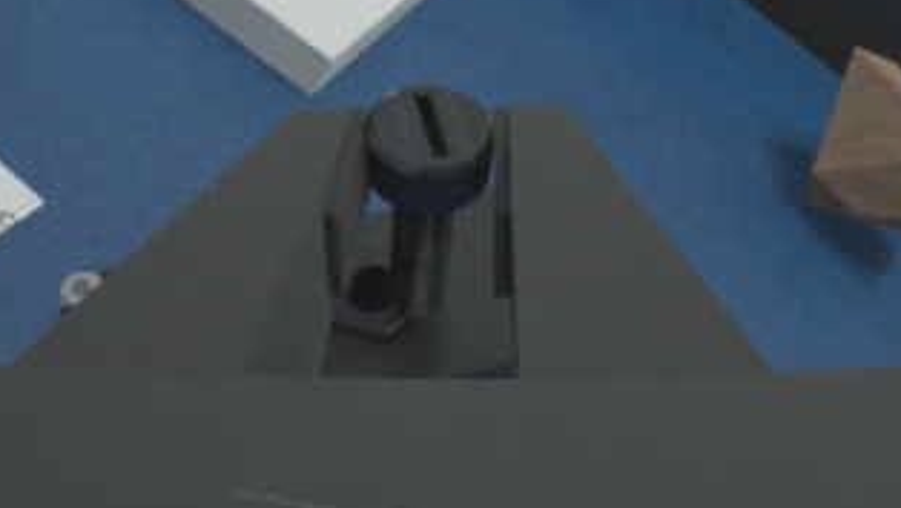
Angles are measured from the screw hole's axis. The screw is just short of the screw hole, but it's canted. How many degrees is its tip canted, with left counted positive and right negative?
+6°
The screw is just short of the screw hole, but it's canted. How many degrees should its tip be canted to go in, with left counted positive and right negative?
-6°
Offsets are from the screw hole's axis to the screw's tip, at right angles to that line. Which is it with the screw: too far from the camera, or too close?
Too close to the camera, 4 mm.
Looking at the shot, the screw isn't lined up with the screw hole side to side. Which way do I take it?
Left
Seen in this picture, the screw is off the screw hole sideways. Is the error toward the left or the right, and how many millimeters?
Toward the right, 6 mm
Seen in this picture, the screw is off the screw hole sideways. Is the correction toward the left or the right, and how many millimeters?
Toward the left, 6 mm
